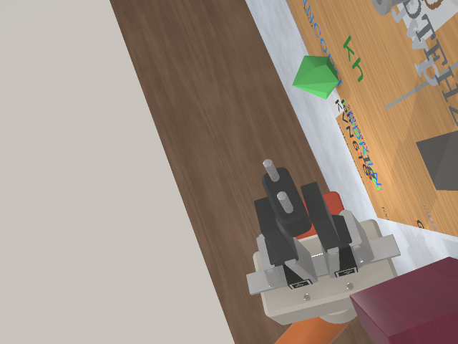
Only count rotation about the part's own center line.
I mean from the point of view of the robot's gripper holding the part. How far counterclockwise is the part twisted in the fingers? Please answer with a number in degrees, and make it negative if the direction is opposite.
-7
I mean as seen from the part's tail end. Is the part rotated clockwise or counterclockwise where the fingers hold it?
clockwise
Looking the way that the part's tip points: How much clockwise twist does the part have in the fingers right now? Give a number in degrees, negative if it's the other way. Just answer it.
+7
